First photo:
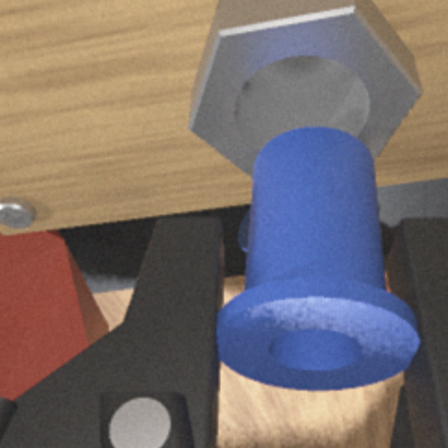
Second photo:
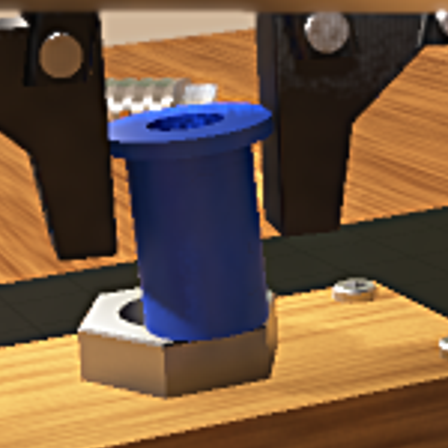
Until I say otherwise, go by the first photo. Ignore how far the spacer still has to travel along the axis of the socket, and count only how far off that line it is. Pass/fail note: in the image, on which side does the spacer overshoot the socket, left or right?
Right
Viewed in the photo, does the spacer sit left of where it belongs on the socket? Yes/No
No
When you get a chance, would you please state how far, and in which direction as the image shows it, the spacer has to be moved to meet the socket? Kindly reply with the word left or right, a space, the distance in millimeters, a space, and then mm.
left 0.9 mm
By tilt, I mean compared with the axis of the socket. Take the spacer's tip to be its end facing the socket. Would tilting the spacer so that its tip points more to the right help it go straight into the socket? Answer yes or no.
no
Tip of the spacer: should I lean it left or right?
Left.
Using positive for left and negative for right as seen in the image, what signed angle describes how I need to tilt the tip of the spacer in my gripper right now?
3°
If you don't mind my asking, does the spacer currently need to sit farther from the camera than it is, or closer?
closer
